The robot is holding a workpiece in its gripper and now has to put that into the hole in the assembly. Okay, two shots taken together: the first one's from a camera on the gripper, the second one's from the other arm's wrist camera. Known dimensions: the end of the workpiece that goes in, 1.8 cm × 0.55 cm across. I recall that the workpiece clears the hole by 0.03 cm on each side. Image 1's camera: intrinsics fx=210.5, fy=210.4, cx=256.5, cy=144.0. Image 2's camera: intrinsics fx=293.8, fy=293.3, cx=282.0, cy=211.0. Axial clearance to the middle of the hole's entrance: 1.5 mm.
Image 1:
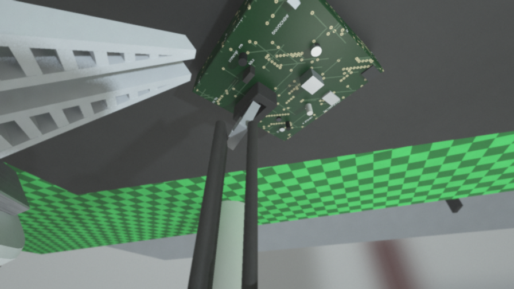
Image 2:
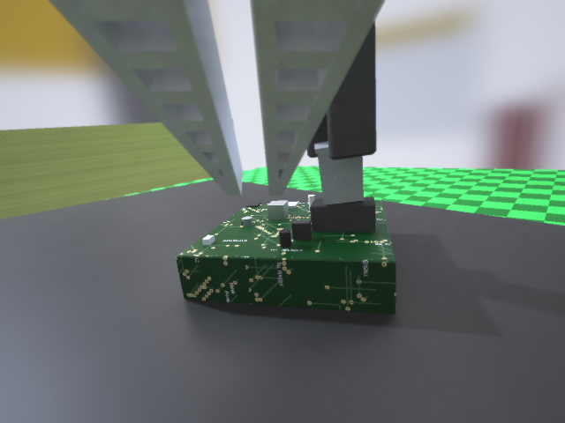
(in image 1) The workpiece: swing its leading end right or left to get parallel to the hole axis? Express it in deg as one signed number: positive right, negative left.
-16
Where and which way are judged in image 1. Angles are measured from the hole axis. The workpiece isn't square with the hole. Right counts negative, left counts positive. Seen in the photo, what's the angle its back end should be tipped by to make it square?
-16°
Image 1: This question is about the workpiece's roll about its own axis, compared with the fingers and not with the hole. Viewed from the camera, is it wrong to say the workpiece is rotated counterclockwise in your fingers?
Yes
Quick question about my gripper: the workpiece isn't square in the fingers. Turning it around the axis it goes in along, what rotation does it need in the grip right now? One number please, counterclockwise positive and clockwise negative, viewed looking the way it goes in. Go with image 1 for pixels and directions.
31°
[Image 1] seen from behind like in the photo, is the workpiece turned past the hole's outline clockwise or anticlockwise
anticlockwise
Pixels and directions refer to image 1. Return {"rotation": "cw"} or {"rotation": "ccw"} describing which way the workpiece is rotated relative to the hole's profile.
{"rotation": "ccw"}
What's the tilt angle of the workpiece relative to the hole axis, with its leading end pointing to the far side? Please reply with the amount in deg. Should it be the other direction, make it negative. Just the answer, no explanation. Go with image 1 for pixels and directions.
12
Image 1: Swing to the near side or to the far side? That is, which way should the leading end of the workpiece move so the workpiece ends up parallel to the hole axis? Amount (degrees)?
Near side, 12°
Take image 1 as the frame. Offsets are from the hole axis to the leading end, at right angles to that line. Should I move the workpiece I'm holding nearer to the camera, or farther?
I should move it farther.
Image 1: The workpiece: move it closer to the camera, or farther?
Farther
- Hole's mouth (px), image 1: (254, 112)
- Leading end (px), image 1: (250, 112)
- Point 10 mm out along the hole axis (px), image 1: (254, 123)
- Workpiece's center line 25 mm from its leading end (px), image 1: (237, 134)
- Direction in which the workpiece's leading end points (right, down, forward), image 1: [0.26, -0.61, 0.75]
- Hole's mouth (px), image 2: (342, 201)
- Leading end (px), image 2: (342, 200)
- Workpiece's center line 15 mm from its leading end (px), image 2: (340, 171)
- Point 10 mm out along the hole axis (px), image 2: (341, 180)
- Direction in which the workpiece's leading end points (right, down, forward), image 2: [0.18, 0.81, 0.56]
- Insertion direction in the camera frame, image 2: [0.09, 0.96, 0.26]
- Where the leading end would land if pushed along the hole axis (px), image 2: (342, 203)
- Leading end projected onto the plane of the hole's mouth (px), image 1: (250, 111)
